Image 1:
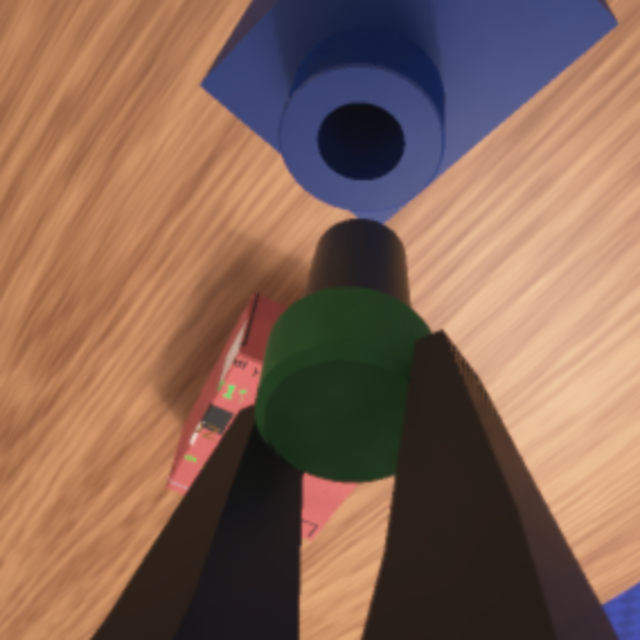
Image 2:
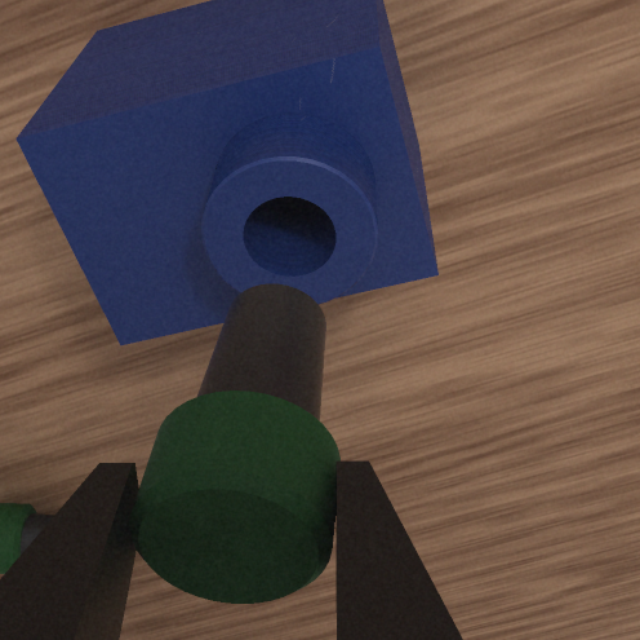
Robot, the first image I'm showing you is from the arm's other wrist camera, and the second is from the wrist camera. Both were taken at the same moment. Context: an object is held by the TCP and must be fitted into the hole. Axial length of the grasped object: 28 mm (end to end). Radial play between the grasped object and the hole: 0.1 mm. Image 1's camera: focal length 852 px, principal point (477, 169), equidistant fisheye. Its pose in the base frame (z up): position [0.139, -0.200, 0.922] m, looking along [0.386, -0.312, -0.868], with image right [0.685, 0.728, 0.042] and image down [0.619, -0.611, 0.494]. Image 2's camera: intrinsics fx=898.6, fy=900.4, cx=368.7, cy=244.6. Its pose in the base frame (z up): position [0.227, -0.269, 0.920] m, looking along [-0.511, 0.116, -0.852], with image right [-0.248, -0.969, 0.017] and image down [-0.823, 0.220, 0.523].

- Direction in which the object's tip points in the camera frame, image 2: [0.05, -0.57, 0.82]

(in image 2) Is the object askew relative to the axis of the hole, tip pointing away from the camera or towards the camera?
Towards

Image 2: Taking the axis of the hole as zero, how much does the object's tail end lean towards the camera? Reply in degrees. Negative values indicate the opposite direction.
-4

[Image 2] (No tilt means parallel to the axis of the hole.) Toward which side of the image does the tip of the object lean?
Right
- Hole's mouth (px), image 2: (289, 237)
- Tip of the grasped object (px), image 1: (360, 258)
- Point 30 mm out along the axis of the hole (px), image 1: (339, 275)
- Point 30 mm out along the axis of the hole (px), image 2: (272, 391)
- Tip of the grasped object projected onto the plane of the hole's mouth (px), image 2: (289, 215)

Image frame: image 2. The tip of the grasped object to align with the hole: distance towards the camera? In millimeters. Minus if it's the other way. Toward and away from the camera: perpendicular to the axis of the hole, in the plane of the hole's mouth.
-3.2
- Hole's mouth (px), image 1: (360, 142)
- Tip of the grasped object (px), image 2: (276, 323)
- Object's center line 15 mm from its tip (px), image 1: (354, 336)
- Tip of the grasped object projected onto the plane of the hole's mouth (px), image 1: (372, 160)
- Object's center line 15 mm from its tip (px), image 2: (254, 427)

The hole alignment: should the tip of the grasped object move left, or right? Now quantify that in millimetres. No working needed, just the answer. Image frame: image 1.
Left, 2.0 mm
